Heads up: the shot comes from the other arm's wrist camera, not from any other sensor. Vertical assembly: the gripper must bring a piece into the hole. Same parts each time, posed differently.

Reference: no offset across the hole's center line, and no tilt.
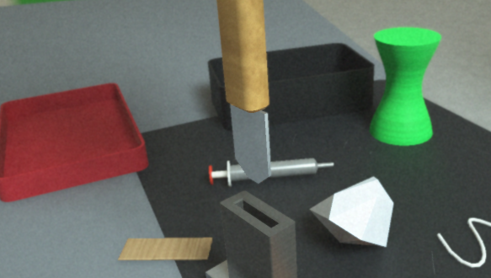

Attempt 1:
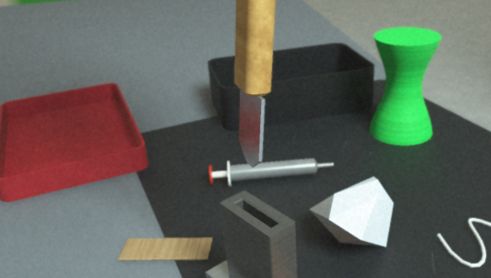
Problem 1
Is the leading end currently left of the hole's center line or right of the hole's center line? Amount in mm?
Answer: left, 1.5 mm
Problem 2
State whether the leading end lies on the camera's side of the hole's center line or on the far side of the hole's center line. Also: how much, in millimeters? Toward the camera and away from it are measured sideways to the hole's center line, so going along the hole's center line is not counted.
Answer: far side, 12.8 mm
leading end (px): [249, 163]
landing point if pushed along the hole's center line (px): [252, 198]

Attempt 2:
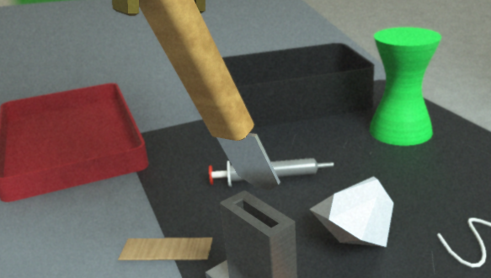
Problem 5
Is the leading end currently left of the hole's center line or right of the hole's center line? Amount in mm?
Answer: right, 4.8 mm
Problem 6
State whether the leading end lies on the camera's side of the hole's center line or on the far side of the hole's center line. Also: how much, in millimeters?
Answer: far side, 3.6 mm
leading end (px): [263, 188]
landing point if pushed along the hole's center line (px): [265, 207]

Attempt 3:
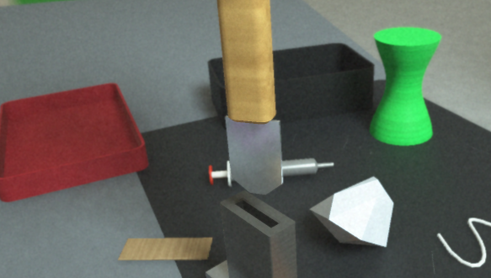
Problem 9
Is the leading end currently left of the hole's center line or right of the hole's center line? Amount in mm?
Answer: right, 1.6 mm
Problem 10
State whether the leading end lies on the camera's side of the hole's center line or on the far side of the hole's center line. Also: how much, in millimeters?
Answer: camera's side, 5.9 mm
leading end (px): [257, 193]
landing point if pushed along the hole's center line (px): [259, 218]

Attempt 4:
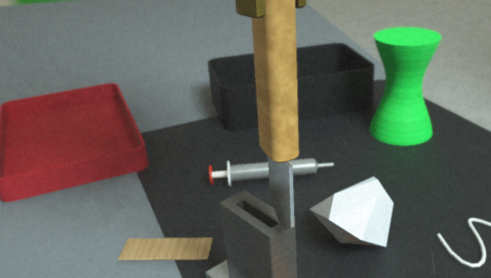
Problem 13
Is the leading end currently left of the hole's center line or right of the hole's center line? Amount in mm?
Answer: right, 12.9 mm
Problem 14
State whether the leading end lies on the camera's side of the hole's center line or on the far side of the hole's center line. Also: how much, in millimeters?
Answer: camera's side, 15.9 mm
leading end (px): [282, 224]
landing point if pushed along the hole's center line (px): [282, 228]

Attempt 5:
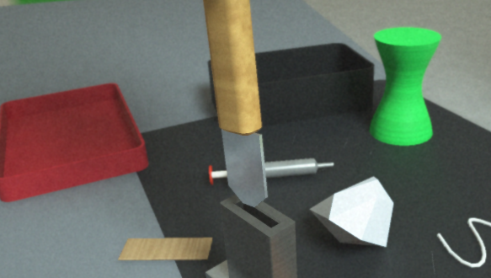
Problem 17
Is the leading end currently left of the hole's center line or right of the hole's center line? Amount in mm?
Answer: left, 3.4 mm
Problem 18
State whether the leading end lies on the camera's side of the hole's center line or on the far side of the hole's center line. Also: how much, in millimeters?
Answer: camera's side, 1.8 mm
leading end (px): [249, 204]
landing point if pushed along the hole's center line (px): [249, 214]
